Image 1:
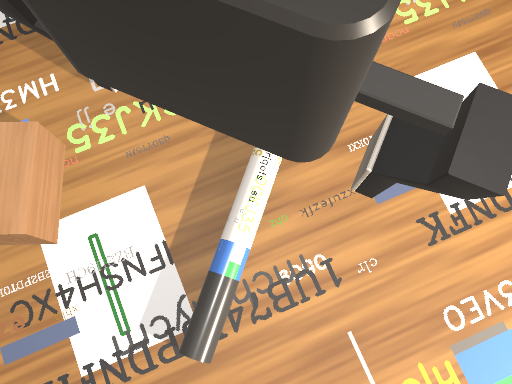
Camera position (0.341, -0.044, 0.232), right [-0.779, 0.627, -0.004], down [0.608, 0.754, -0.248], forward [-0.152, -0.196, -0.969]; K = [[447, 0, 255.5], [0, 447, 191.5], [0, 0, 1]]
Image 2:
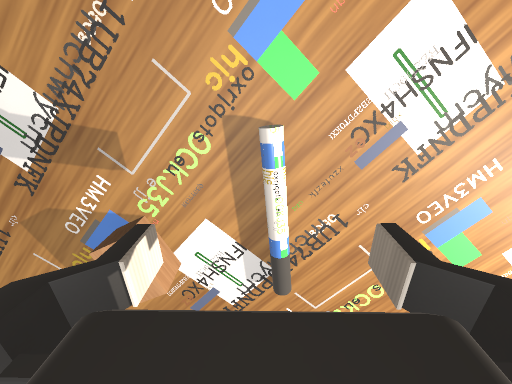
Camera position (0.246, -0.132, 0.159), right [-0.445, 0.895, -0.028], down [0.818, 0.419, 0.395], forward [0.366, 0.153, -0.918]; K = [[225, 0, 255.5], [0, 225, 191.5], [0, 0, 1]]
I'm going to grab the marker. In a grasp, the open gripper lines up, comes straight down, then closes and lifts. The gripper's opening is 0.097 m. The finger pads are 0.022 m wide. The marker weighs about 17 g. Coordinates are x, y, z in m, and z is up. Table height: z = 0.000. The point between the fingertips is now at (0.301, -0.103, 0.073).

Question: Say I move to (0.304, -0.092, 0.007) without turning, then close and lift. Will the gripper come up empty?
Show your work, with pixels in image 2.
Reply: Open fingertips: (211, 198) and (341, 198)
Their height above the table: 0.007 m
Way in: clear.
The fingers overlap it by 0.009 m from their tips.
Width at the pads: 0.017 m
Once gripped, the pads press on it head-on.
Weight: about 17 g
Center of mass: (277, 220), 0.018 m horizontally from the middle of where it's gripped
The pads can hold that.
Answer: No
